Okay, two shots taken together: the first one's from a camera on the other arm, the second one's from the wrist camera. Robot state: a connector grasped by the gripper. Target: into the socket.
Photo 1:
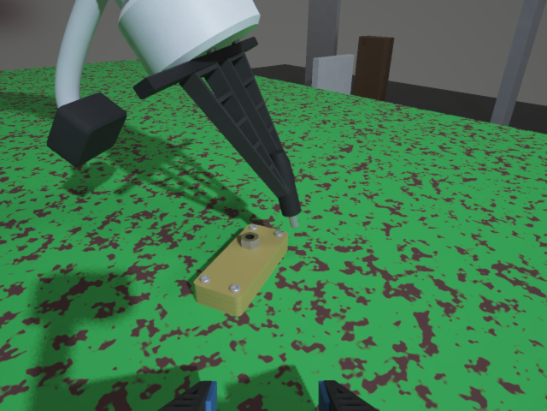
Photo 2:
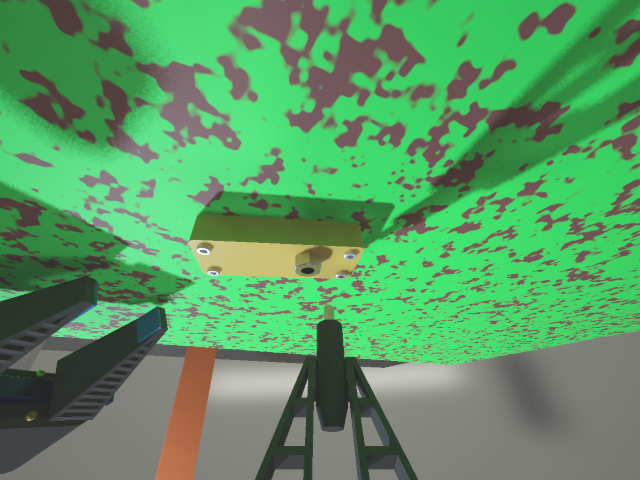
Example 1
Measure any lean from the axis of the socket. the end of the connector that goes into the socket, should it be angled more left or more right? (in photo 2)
left
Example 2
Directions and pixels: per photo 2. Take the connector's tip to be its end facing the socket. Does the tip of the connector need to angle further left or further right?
Further left
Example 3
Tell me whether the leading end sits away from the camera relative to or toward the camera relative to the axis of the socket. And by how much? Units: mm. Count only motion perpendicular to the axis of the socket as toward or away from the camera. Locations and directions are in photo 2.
Away, 27.7 mm
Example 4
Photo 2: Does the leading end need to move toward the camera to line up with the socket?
Yes
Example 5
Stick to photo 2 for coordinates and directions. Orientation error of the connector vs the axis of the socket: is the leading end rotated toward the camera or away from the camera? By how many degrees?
Away, 14°
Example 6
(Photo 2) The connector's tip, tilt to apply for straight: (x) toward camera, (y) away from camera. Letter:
x
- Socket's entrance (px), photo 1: [249, 236]
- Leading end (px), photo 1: [295, 226]
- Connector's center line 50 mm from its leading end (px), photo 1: [277, 154]
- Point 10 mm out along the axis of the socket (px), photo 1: [249, 223]
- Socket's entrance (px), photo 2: [307, 270]
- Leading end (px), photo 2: [328, 306]
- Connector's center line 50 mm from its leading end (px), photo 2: [332, 424]
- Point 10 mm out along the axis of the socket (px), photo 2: [308, 291]
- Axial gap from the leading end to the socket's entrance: 6.7 mm
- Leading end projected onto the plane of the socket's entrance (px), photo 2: [328, 294]
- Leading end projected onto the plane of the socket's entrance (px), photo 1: [294, 235]
